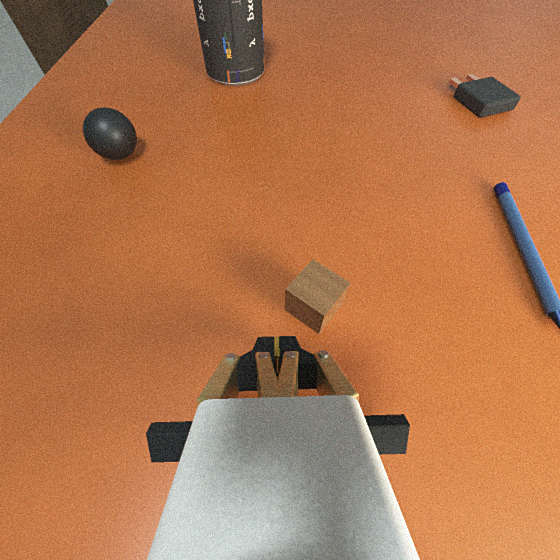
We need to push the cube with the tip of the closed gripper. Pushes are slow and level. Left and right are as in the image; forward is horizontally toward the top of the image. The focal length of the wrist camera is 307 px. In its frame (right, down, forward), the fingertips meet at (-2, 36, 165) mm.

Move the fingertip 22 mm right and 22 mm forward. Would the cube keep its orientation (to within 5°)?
No.

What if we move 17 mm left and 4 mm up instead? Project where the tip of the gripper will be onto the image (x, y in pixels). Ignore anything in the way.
(244, 344)
